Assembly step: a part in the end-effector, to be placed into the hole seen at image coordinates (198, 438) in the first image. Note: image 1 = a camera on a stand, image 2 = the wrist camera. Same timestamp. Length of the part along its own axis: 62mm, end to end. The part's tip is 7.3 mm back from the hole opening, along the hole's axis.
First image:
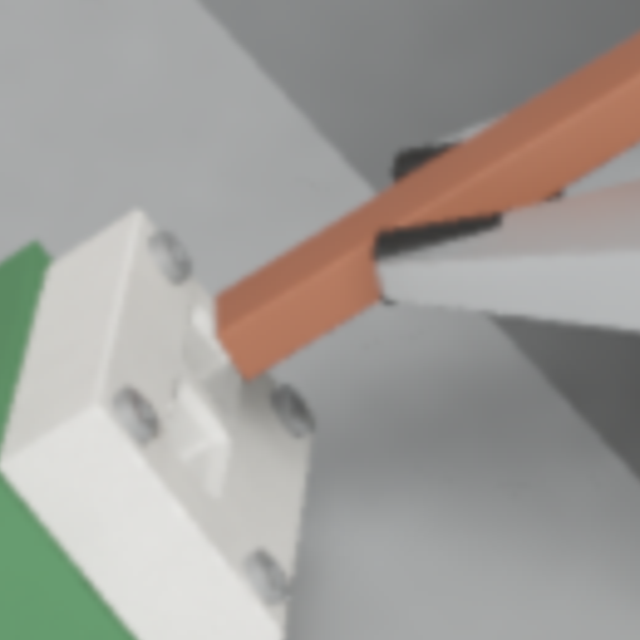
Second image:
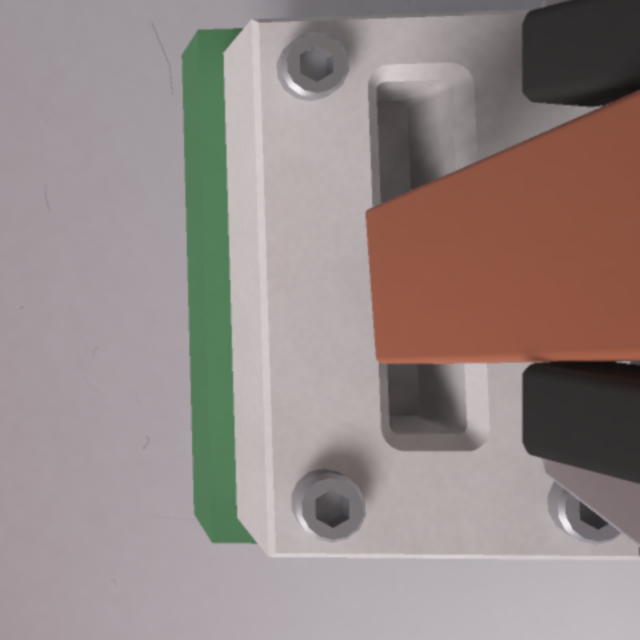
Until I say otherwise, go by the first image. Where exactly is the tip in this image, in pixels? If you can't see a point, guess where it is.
[228, 339]
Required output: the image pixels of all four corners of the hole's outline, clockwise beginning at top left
[183, 385], [222, 434], [212, 491], [172, 441]
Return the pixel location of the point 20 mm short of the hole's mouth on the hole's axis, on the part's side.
[346, 345]
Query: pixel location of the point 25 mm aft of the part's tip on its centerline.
[421, 221]
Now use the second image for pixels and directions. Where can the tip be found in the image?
[406, 285]
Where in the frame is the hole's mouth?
[432, 361]
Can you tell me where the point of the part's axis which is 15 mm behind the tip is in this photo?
[510, 263]
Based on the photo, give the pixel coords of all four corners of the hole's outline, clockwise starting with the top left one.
[390, 287], [468, 286], [475, 437], [395, 437]
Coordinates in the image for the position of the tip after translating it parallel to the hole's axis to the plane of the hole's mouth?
[372, 283]
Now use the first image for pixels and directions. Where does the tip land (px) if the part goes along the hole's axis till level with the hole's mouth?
[175, 373]
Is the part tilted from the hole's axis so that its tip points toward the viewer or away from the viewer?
toward
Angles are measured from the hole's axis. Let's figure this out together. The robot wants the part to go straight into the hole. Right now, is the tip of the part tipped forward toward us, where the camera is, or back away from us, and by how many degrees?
Forward toward us, 8 degrees.
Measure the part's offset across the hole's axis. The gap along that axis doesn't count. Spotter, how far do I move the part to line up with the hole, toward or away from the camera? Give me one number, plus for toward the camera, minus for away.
+5.6 mm
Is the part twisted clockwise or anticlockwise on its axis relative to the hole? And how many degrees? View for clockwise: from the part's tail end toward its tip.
1 deg clockwise
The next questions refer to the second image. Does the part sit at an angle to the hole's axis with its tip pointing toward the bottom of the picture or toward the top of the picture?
down
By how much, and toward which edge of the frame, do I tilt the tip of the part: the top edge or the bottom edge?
7° toward the top edge
